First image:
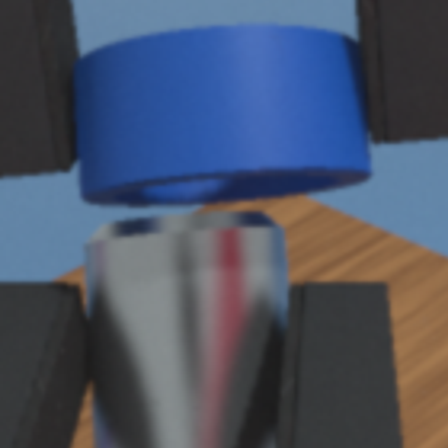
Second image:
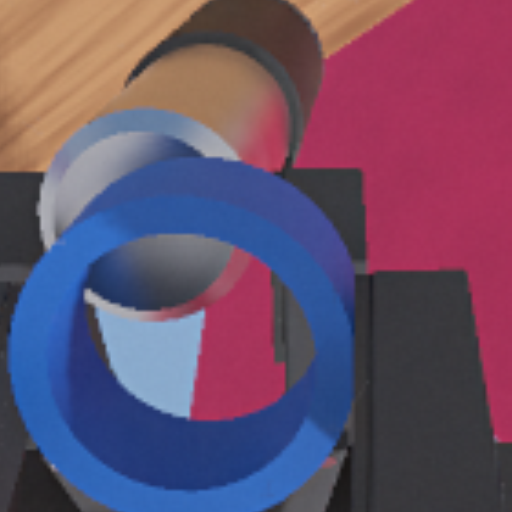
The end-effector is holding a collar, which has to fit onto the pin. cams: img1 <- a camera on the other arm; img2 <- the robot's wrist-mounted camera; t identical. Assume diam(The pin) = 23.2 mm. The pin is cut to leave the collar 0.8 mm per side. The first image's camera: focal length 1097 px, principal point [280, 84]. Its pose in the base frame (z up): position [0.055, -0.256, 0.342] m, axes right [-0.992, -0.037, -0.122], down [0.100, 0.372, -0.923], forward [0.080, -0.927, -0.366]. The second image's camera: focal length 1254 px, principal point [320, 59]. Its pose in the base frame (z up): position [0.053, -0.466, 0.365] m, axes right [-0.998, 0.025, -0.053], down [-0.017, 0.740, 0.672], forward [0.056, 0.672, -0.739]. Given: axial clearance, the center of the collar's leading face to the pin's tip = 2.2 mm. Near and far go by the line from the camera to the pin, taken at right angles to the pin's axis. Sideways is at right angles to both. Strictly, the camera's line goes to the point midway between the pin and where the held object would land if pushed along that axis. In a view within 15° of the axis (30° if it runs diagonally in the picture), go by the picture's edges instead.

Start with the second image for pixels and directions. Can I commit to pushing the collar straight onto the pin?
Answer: Not yet. Shift the collar 9.5 mm to the left and 4.3 mm nearer to the camera. Then push it straight on.

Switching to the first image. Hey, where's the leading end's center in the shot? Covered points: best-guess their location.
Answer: [227, 190]

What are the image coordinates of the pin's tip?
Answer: [183, 220]

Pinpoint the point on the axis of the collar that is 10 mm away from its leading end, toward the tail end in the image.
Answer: [221, 100]

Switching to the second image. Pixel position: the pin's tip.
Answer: [144, 222]

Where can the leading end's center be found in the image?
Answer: [204, 306]

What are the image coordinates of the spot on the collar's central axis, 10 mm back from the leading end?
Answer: [188, 345]

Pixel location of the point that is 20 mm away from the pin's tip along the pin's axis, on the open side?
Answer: [99, 290]

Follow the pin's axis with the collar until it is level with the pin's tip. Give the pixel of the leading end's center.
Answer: [207, 299]

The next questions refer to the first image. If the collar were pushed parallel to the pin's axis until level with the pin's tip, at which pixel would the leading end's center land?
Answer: [229, 210]

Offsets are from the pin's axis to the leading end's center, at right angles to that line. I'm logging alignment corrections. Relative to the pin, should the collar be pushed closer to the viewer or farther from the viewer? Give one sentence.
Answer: It should be pushed farther from the viewer.

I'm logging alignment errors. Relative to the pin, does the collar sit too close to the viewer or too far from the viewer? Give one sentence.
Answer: It sits too close to the viewer.
